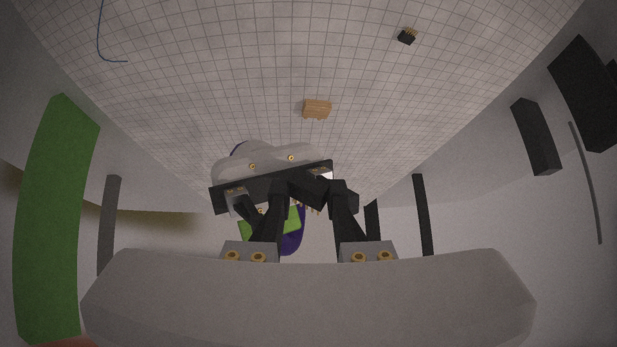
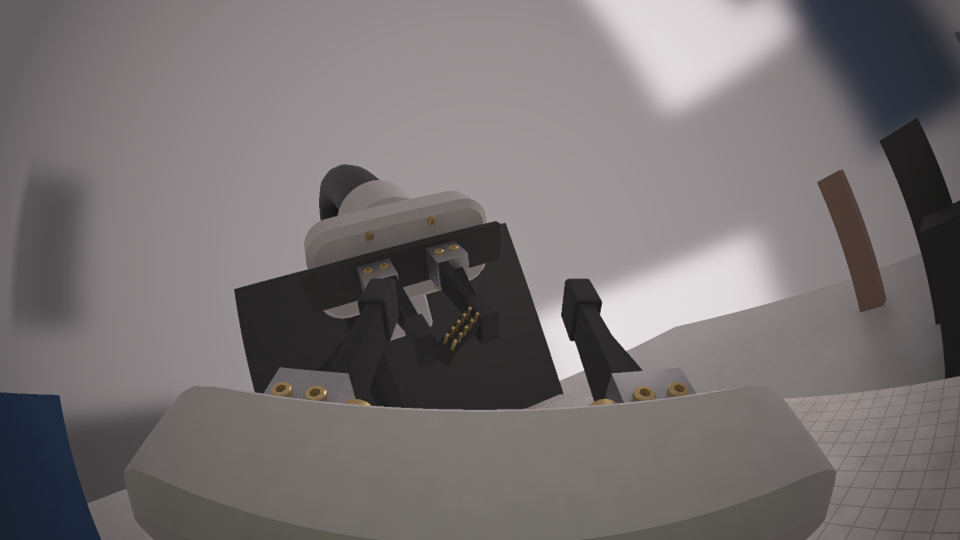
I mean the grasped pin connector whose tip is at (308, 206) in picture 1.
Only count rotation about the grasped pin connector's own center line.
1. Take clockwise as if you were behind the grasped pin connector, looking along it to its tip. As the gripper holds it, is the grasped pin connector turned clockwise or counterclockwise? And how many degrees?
clockwise, 30 deg
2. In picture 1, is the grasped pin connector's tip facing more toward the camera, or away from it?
away
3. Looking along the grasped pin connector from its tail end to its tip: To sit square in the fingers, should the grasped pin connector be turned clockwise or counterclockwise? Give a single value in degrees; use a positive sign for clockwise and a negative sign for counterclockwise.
-30
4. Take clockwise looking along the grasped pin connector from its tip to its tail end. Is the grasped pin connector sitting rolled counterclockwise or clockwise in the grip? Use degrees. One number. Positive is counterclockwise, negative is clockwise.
30
